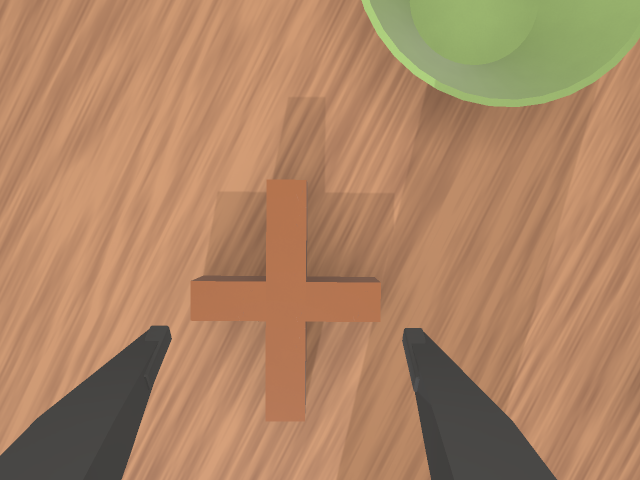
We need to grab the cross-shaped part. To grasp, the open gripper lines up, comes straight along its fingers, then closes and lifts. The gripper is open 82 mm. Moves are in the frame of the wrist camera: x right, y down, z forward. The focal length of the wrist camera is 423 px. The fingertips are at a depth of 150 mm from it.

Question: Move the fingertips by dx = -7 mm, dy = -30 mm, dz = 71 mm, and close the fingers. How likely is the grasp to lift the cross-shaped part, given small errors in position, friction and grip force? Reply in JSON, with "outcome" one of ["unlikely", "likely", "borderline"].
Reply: {"outcome": "borderline"}

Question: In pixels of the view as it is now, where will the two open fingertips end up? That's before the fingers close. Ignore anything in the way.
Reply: (204, 244) and (362, 246)

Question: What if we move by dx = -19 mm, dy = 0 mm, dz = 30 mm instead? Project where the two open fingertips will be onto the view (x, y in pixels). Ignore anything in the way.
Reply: (151, 316) and (345, 318)

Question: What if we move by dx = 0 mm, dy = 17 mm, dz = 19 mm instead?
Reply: (187, 365) and (392, 367)
